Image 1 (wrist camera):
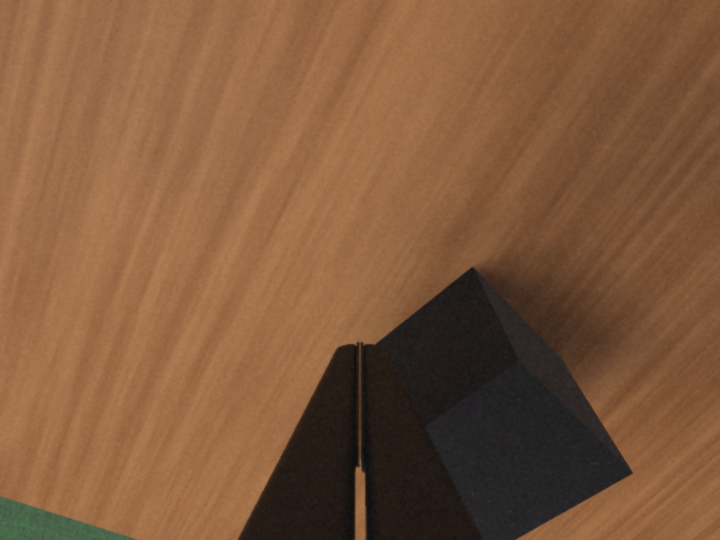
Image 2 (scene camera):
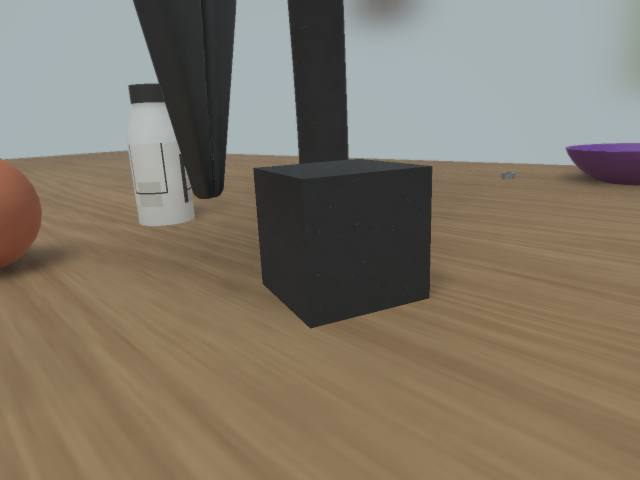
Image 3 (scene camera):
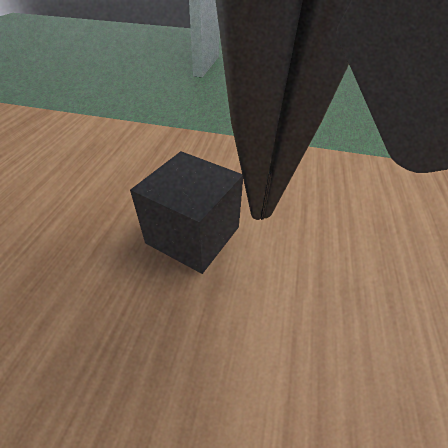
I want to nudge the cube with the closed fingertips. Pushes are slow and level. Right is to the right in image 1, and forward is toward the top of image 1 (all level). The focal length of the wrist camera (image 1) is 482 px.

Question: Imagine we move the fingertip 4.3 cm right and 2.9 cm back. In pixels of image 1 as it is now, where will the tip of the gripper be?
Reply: (510, 436)

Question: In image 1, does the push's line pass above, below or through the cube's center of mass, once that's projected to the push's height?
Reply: Above it

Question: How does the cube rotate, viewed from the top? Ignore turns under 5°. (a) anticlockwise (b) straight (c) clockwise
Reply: c

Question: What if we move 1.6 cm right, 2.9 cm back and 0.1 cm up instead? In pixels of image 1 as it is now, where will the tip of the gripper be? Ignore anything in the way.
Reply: (418, 436)
